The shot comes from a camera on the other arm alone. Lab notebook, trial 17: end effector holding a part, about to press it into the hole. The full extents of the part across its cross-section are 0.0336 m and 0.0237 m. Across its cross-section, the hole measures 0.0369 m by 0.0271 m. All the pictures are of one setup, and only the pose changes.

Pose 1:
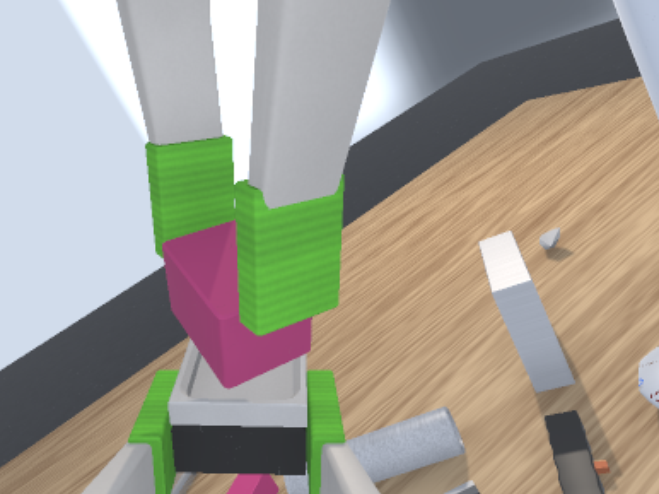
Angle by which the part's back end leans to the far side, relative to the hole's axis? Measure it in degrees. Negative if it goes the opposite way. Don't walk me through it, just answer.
-11

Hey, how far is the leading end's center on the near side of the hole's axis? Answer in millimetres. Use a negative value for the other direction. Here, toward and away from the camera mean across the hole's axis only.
+6.9

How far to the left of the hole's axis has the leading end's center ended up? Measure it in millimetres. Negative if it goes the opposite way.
+1.8

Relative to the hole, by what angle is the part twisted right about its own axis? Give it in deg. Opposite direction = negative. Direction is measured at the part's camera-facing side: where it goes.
+33

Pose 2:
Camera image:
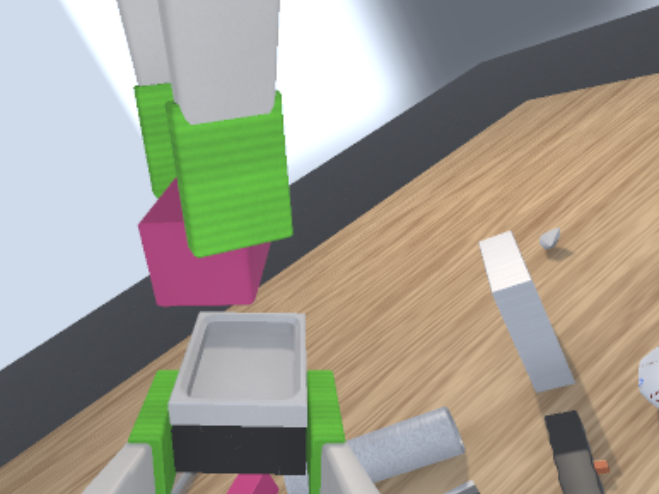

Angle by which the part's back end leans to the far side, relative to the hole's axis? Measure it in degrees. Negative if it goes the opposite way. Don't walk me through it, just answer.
-4

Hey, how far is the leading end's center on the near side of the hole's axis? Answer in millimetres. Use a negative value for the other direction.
-0.8

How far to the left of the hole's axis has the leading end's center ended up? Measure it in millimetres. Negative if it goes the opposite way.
+6.0

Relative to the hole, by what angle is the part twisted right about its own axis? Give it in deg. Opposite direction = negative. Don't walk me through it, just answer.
-5

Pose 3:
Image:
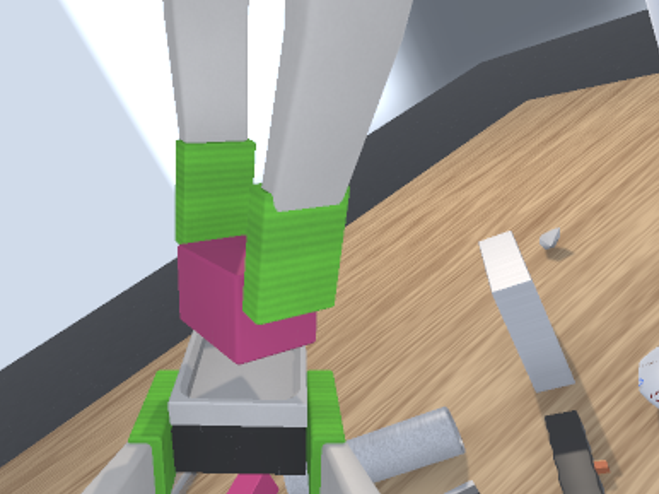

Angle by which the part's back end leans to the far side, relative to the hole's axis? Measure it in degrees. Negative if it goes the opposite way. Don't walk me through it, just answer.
+8

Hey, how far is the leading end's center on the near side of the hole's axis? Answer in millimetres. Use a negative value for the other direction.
+2.3

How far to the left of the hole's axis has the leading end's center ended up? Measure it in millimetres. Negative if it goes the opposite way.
+0.1

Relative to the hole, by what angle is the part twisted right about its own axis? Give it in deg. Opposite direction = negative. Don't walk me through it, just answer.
+36

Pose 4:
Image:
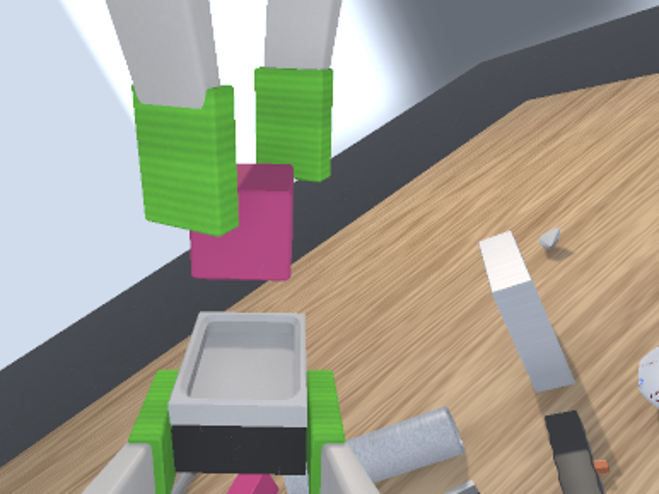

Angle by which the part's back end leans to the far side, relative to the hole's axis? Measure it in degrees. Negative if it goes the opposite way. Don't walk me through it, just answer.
+3

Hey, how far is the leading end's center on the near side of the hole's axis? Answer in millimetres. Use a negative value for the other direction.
-4.6

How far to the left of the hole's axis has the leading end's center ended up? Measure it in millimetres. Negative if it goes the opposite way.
-1.2

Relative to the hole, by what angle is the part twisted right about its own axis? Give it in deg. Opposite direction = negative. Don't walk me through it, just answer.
0

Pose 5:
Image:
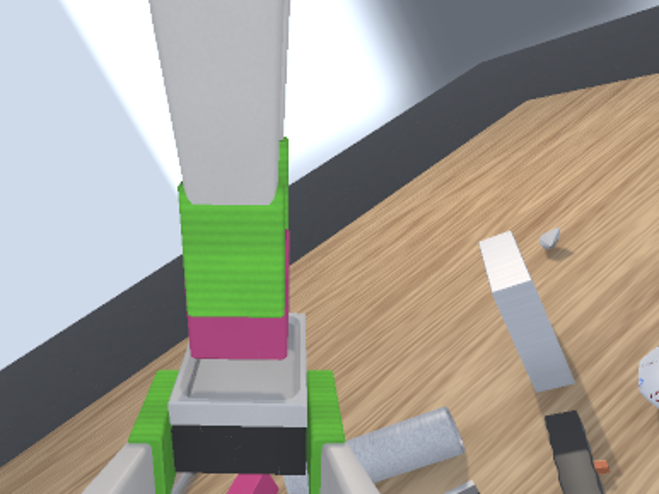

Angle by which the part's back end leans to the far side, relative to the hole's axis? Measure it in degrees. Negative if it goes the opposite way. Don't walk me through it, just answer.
0

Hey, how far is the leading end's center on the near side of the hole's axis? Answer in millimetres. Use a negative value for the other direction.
0.0

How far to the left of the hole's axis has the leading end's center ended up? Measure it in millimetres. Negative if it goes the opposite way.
0.0

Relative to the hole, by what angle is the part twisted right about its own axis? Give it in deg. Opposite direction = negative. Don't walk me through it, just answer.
0

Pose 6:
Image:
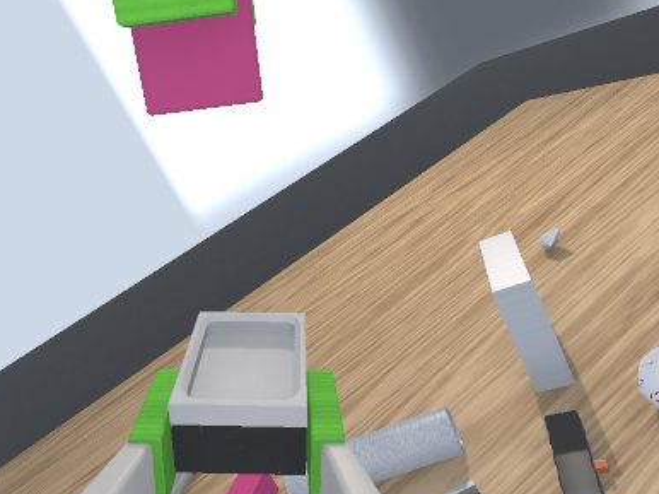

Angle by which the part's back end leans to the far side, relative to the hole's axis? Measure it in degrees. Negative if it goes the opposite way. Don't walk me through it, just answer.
+4

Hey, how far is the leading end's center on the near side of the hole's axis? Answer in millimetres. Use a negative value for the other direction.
-1.1

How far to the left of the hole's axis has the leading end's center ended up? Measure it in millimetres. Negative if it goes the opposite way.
+6.5

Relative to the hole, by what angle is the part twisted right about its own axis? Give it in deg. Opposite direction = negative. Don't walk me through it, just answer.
+7

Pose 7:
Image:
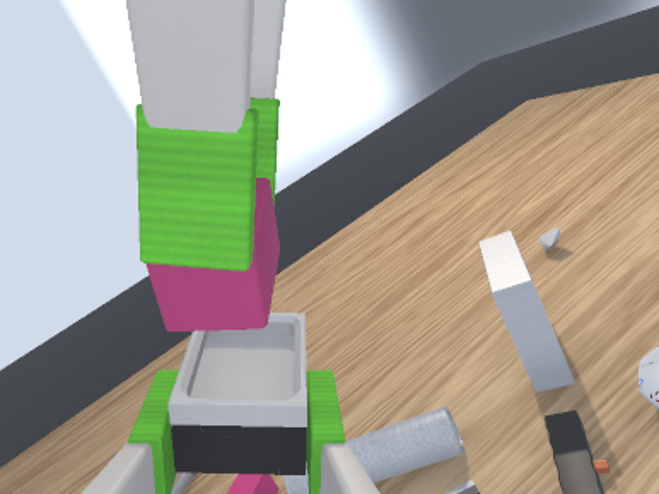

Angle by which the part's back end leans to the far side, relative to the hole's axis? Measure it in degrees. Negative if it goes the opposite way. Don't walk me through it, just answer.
-9

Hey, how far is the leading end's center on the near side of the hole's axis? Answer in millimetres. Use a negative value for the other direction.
+5.0

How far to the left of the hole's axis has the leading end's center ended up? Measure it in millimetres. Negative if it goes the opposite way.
+3.9

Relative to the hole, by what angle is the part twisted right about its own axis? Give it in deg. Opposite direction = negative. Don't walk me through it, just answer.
-4

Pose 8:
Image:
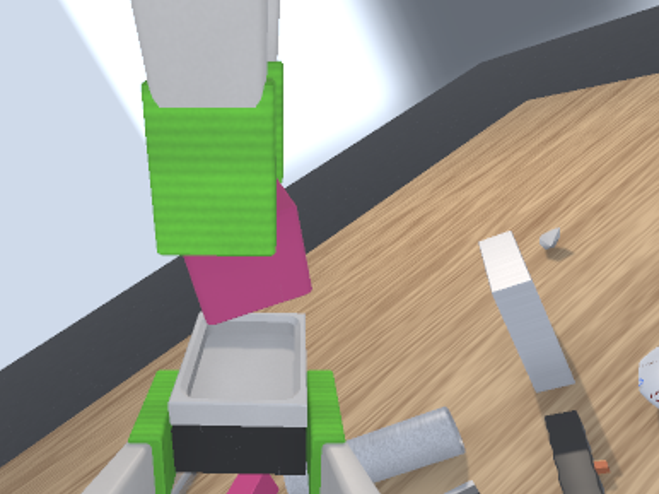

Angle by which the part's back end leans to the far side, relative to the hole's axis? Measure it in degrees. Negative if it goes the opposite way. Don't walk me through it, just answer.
-10

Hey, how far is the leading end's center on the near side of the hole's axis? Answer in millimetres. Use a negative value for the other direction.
+10.2

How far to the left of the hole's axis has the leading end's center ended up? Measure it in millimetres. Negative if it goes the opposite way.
-0.5

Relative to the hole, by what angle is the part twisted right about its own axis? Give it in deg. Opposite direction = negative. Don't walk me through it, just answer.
+17
